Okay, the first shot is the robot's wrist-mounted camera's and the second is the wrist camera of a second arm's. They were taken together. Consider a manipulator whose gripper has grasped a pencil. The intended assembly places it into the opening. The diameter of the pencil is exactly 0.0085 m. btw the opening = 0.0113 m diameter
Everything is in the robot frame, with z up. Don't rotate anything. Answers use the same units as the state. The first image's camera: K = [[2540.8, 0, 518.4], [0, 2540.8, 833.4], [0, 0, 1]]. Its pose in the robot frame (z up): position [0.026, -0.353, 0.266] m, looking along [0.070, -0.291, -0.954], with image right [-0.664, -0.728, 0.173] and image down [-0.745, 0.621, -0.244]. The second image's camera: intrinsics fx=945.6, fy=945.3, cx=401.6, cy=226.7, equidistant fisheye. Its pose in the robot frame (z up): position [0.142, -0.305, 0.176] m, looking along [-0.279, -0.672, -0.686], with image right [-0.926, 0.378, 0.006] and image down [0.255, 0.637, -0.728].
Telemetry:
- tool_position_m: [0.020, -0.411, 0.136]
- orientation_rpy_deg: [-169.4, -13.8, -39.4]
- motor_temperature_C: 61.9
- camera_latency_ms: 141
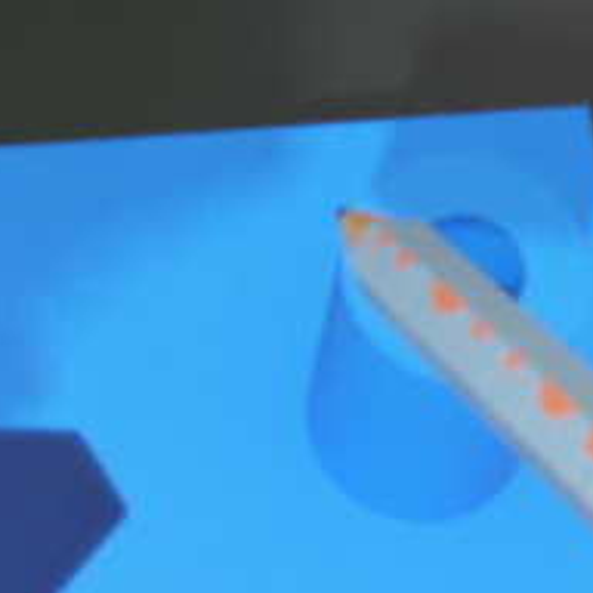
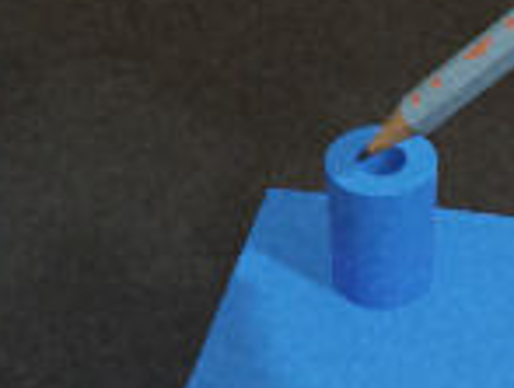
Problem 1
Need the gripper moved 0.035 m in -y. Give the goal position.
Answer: [0.020, -0.446, 0.136]
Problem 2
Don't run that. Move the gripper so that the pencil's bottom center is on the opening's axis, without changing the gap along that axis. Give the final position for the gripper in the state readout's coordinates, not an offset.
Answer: [0.011, -0.421, 0.136]
